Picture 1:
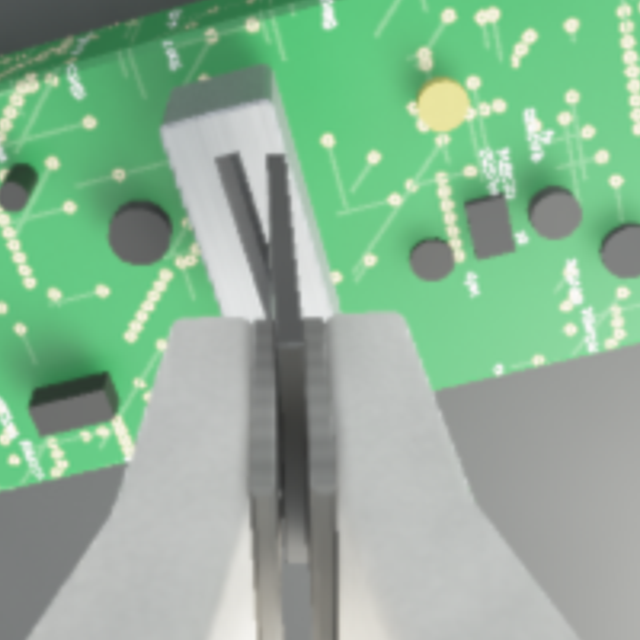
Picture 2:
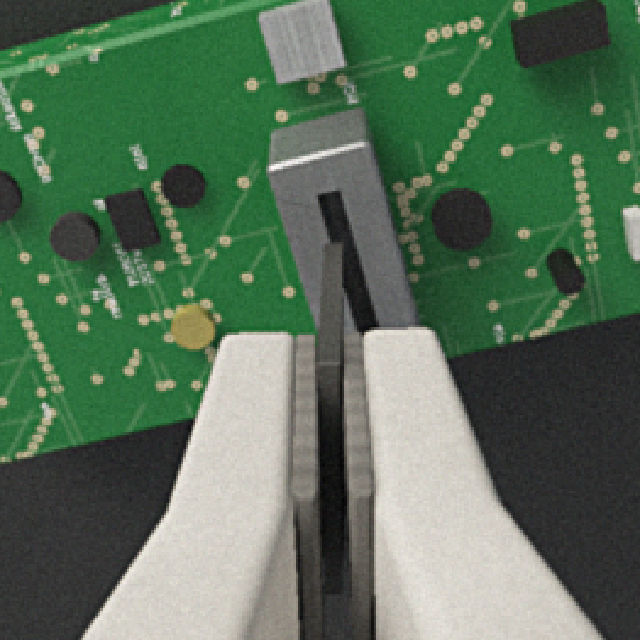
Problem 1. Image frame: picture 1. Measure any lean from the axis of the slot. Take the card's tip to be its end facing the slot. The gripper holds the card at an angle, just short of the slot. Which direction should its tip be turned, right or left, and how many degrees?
Right, 2 degrees
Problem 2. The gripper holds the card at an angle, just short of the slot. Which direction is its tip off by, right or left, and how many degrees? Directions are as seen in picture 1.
Left, 2 degrees
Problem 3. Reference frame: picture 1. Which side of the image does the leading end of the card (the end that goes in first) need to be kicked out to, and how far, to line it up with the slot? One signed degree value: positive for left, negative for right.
-2°
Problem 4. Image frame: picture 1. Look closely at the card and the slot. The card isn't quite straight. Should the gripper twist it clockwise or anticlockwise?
anticlockwise
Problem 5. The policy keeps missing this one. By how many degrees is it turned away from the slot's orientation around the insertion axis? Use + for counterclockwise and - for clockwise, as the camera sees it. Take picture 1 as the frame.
-14°
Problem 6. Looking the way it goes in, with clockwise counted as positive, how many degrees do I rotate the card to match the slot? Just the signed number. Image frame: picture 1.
-14
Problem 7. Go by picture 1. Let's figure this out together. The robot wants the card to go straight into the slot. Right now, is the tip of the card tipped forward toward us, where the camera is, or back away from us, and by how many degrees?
Forward toward us, 6 degrees.
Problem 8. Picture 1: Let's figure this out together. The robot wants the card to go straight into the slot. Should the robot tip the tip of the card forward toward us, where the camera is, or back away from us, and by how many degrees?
Back away from us, 6 degrees.
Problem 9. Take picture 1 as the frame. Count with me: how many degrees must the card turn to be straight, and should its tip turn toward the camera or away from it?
6 degrees, away from the camera.
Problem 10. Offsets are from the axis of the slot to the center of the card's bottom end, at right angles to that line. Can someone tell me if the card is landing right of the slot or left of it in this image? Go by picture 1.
It's landing right of it.
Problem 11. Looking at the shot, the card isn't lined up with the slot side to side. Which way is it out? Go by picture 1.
Right
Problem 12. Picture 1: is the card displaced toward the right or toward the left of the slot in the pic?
toward the right
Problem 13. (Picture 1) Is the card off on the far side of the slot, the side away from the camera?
No
